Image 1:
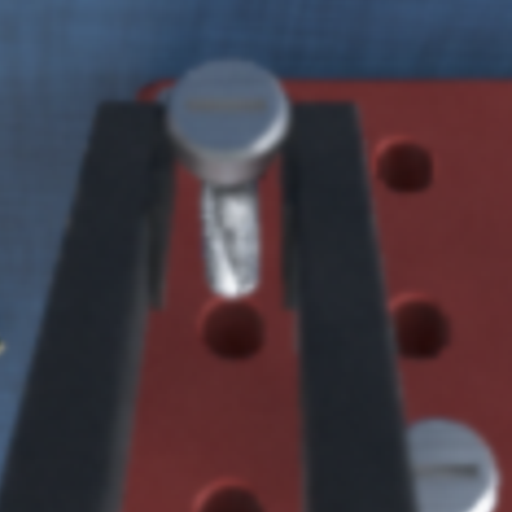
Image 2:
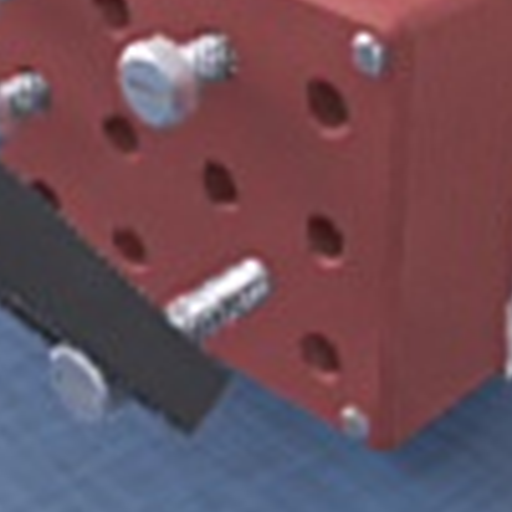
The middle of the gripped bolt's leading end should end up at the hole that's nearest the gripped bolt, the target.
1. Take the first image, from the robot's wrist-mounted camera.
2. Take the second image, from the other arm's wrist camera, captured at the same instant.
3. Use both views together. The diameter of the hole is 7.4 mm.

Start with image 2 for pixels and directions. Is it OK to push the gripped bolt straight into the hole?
Yes. It's lined up and straight, so slide it straight in.
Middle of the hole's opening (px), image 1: (233, 327)
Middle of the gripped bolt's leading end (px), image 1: (232, 272)
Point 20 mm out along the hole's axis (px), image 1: (230, 243)
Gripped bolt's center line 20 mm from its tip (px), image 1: (229, 178)
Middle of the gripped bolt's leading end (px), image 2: (255, 278)
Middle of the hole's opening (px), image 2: (322, 239)
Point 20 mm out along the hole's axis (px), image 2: (226, 298)
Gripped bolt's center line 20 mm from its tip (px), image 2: (151, 341)
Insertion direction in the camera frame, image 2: [0.67, -0.47, 0.57]
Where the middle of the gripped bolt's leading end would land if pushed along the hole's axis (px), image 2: (322, 237)
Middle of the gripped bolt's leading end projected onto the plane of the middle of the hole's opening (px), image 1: (233, 329)
